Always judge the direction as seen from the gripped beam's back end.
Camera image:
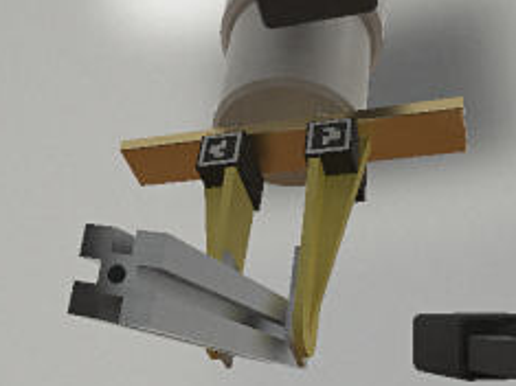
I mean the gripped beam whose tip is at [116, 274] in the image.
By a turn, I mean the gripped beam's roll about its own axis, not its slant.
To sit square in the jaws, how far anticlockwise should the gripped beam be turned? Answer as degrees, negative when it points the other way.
-10.9
